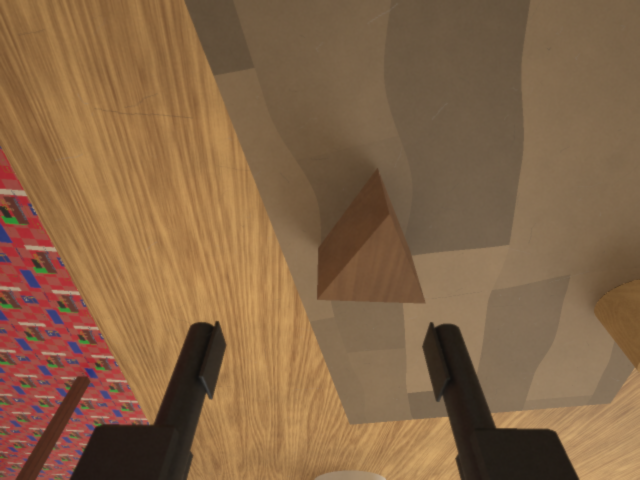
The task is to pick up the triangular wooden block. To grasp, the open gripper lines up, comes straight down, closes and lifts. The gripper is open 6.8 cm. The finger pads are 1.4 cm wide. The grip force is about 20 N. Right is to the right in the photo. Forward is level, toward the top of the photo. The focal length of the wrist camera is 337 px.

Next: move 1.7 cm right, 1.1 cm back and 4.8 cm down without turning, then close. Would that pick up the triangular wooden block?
Yes.

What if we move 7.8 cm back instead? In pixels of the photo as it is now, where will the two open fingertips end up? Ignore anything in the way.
(252, 429) and (393, 430)

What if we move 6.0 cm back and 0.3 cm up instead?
(246, 418) and (399, 419)

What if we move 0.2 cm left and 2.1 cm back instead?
(229, 366) and (410, 367)
